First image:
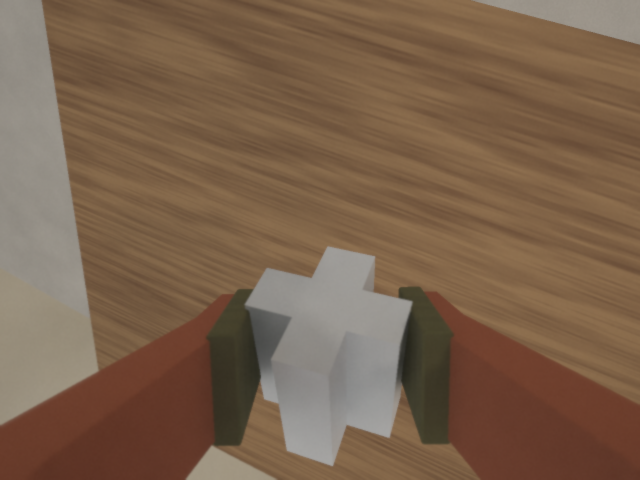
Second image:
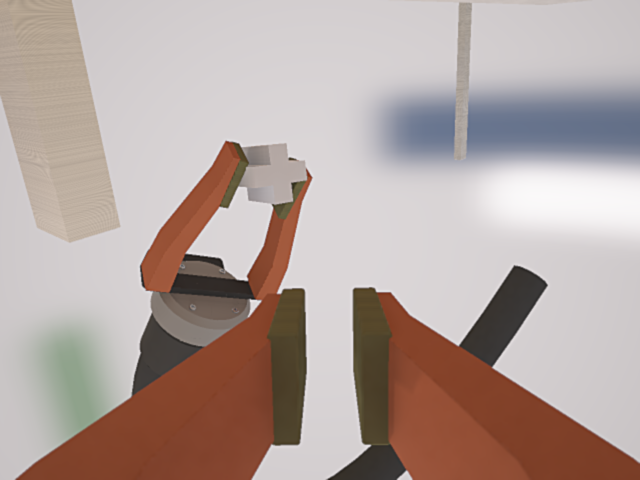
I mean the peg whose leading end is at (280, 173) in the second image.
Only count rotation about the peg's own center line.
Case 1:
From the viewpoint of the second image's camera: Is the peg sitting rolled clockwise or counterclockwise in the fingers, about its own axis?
Counterclockwise

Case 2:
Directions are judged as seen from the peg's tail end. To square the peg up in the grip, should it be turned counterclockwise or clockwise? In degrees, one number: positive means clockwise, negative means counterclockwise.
-19

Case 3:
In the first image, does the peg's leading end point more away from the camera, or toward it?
Away

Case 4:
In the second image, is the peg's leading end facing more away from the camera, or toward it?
Toward
